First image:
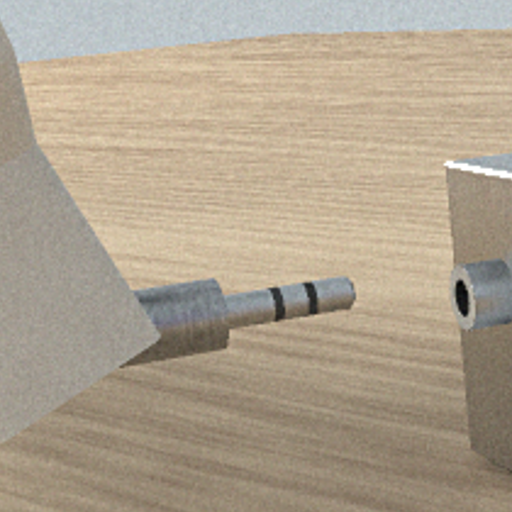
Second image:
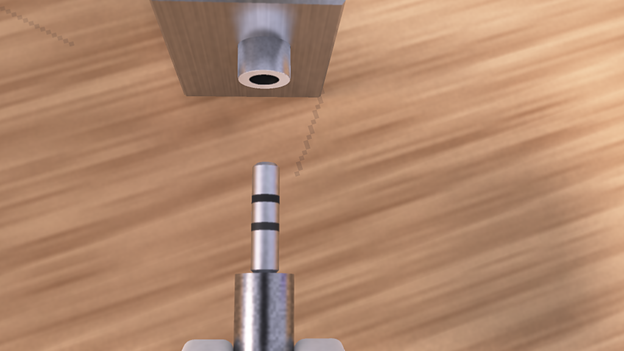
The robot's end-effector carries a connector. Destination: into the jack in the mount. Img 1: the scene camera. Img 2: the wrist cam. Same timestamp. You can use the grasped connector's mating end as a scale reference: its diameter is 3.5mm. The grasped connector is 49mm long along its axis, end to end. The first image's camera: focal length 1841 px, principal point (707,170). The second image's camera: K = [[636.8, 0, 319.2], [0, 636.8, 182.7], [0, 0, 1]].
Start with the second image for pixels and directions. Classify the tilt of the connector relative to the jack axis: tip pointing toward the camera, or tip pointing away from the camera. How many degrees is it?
0°

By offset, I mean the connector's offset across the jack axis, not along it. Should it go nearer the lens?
No

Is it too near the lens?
Yes

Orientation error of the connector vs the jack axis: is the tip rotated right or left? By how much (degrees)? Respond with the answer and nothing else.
1° right
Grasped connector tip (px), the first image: (351,291)
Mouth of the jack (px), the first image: (462,297)
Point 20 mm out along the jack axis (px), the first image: (282,329)
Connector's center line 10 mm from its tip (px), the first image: (257,307)
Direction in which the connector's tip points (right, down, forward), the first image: [0.86, -0.13, 0.49]
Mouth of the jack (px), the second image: (264,79)
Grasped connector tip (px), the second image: (266,163)
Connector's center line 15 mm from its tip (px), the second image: (264,282)
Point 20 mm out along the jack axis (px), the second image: (264,226)
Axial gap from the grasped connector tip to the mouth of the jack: 12 mm
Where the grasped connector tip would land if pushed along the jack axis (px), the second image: (265,72)
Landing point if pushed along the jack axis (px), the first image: (461,273)

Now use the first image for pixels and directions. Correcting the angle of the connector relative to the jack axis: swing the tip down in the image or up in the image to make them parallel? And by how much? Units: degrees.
0°

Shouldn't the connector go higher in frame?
No

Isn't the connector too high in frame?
Yes

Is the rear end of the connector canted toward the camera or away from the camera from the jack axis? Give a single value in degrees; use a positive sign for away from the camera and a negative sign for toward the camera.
1
